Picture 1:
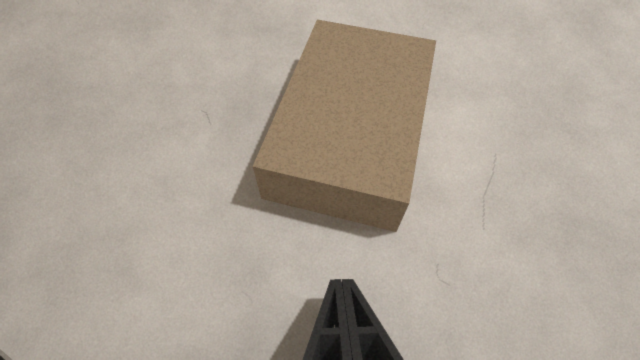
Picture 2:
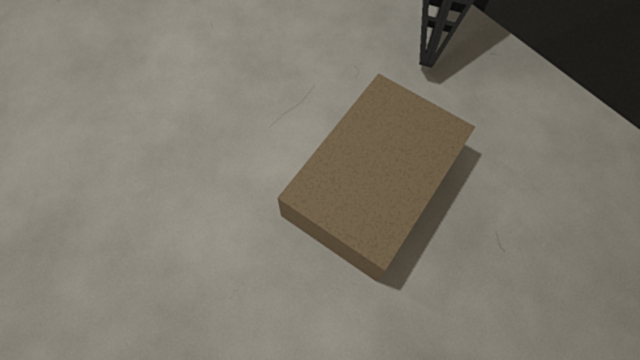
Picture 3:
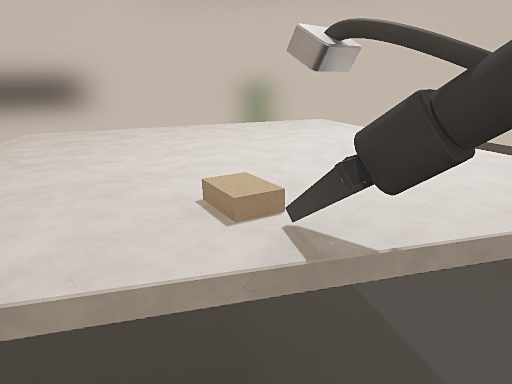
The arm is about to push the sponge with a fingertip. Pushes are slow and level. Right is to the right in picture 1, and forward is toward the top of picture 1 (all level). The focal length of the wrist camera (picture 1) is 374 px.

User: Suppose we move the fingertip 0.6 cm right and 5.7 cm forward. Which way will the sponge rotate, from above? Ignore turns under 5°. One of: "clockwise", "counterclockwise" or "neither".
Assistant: neither

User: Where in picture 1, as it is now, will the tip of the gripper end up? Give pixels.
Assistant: [350, 172]

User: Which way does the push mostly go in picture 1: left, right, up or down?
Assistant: up

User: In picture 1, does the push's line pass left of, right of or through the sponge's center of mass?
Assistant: Through it
